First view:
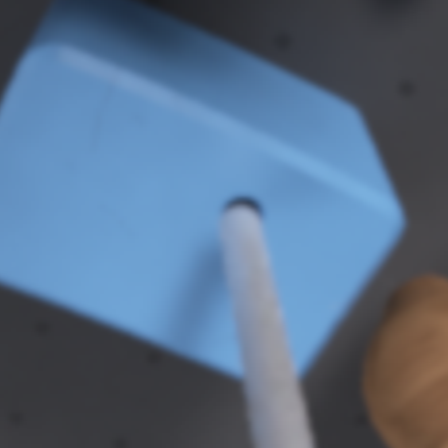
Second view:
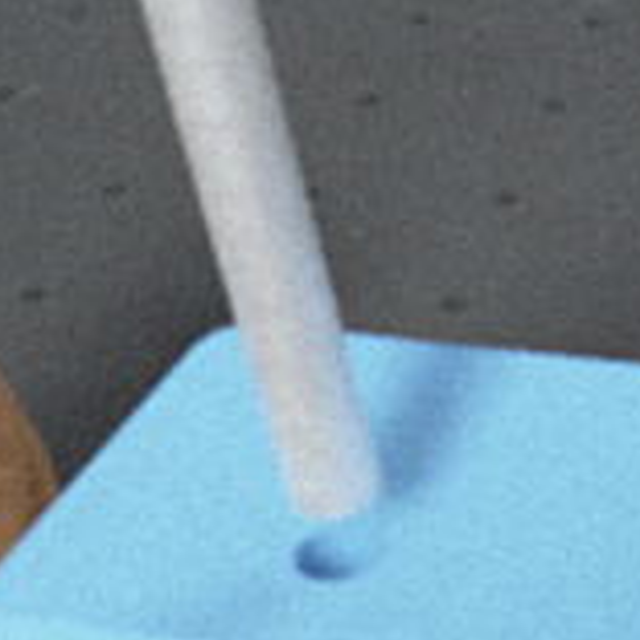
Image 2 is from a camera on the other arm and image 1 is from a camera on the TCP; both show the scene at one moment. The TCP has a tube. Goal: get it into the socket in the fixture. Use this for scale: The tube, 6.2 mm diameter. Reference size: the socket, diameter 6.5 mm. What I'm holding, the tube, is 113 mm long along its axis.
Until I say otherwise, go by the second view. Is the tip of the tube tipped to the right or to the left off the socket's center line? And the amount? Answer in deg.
2° right
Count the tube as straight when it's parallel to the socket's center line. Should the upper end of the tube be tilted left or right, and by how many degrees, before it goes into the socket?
Right, 2 degrees
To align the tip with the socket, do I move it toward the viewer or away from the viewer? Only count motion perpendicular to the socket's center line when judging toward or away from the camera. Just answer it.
Away
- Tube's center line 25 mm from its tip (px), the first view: [255, 304]
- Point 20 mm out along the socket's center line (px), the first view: [249, 272]
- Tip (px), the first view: [239, 224]
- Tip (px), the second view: [336, 491]
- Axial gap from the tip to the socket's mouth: 5.9 mm
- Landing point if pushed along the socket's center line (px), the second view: [351, 559]
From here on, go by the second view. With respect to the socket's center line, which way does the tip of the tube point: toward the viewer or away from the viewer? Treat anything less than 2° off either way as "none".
none
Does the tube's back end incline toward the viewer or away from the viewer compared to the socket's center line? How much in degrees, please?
1° away
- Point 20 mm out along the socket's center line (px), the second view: [284, 309]
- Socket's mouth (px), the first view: [242, 214]
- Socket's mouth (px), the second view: [339, 552]
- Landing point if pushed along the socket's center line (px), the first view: [237, 209]
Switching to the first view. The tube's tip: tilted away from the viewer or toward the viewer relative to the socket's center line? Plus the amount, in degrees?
1° toward
